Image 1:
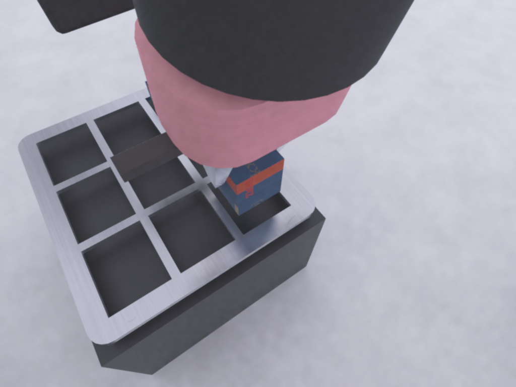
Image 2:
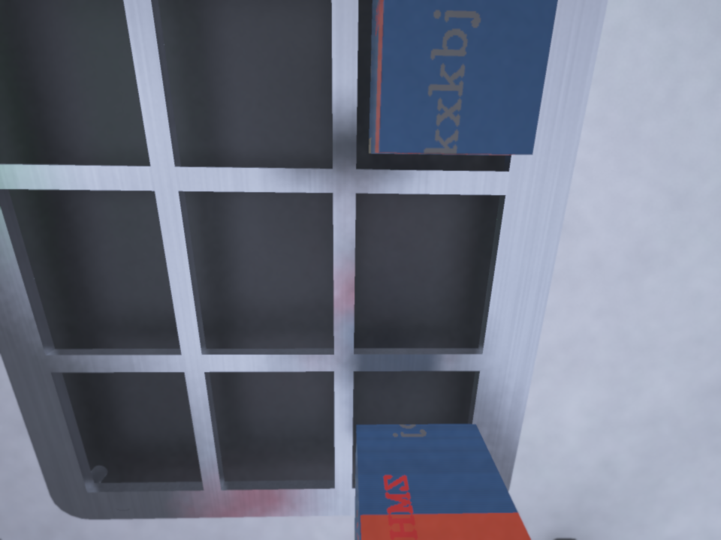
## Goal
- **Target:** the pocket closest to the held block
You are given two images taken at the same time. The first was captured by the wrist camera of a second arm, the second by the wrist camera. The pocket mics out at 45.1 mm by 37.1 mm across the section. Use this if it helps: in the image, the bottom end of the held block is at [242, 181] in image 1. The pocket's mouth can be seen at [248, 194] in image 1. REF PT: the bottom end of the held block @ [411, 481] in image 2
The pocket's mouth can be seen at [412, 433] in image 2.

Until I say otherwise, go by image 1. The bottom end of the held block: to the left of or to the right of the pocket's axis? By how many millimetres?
left, 3.2 mm
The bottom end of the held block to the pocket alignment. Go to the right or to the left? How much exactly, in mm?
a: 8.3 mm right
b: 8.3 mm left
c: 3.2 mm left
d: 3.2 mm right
d
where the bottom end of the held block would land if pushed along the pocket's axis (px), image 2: [401, 431]
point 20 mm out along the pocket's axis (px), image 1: [247, 177]
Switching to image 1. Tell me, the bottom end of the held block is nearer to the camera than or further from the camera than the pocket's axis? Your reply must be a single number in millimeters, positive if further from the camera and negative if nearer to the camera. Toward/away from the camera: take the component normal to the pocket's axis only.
-1.3
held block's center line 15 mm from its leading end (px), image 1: [241, 166]
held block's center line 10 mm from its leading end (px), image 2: [418, 519]
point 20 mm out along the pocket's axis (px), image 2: [425, 491]
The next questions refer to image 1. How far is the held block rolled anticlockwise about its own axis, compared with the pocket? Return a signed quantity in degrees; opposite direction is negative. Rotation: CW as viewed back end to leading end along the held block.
0
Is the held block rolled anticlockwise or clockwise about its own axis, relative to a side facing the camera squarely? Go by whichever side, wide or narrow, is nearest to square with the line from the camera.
anticlockwise
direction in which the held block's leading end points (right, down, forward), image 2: [-0.03, -0.32, 0.95]
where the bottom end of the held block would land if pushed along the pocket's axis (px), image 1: [243, 196]
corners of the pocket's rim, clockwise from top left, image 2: [353, 371], [480, 370], [463, 486], [351, 488]
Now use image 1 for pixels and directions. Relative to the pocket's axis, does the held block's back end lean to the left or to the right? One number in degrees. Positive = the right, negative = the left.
0
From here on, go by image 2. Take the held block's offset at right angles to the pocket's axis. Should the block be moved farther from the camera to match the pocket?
Yes
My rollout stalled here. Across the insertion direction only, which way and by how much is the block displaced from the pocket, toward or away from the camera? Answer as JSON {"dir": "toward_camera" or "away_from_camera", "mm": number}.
{"dir": "toward_camera", "mm": 1.3}
